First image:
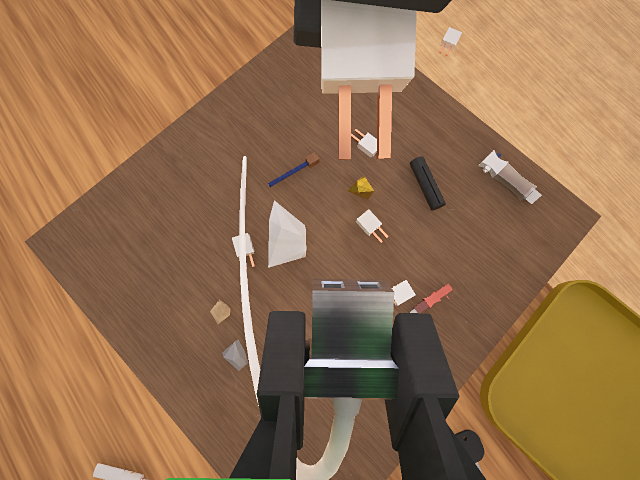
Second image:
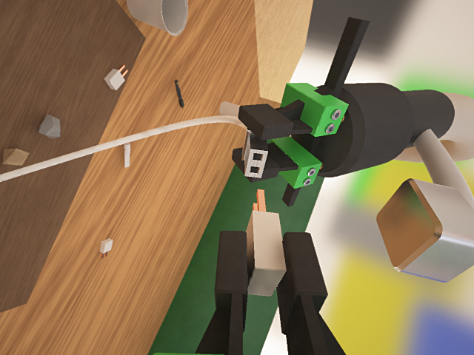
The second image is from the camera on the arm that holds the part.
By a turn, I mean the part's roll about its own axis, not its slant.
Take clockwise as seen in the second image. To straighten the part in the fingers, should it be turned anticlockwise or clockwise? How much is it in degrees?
8.5 degrees anticlockwise

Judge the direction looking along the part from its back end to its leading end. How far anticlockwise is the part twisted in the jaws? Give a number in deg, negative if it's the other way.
-8.5

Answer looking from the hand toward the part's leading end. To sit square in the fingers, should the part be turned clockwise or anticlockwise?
anticlockwise

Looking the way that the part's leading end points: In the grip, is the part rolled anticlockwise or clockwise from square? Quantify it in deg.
8.5 degrees clockwise
